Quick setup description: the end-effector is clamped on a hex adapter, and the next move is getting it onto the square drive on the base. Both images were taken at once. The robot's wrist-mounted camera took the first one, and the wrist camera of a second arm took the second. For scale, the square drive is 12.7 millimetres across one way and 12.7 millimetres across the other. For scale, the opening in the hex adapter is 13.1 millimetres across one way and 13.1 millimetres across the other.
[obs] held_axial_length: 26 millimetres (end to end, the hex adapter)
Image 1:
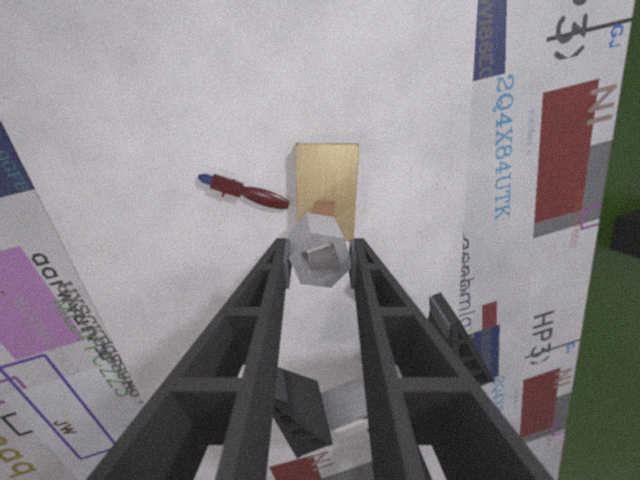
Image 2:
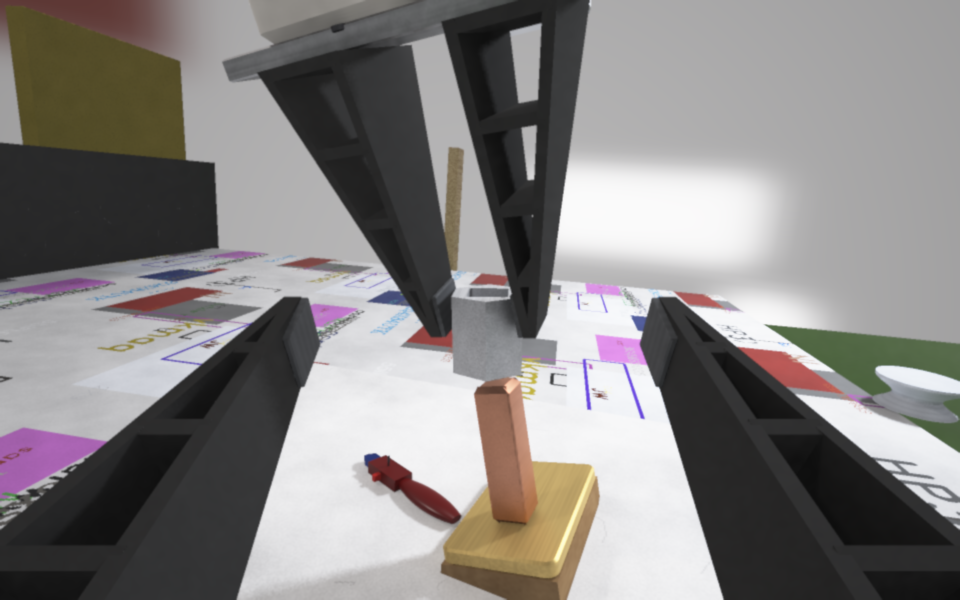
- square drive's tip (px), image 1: (320, 233)
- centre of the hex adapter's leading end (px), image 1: (315, 236)
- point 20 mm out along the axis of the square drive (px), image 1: (317, 248)
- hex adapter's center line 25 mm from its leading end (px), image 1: (321, 261)
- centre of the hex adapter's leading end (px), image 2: (488, 367)
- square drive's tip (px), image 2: (496, 381)
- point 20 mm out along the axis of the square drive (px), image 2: (487, 323)
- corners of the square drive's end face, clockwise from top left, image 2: (476, 387), (488, 377), (516, 376), (505, 386)
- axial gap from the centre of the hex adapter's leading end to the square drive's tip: 5.2 mm
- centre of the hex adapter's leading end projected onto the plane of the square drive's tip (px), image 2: (490, 382)
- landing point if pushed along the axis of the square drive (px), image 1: (316, 233)

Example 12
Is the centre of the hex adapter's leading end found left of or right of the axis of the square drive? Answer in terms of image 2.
left

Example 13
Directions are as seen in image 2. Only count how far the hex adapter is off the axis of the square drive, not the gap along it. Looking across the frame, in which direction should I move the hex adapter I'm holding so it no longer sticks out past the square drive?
To the right.

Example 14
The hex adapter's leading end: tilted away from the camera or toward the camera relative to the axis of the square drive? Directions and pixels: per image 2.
away

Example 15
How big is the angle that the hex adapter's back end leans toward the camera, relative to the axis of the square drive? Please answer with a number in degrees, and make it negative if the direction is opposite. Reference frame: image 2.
7

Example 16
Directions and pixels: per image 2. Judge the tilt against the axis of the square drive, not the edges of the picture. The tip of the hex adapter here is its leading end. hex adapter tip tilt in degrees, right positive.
-8

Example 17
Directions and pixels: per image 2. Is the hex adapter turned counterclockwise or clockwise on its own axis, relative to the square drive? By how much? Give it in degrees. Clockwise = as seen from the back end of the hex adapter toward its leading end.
counterclockwise, 19°

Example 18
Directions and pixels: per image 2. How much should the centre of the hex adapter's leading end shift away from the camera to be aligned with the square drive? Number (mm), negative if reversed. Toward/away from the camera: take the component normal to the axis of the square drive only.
-0.7

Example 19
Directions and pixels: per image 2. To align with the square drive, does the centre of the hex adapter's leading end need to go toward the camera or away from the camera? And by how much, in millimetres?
toward, 0.7 mm
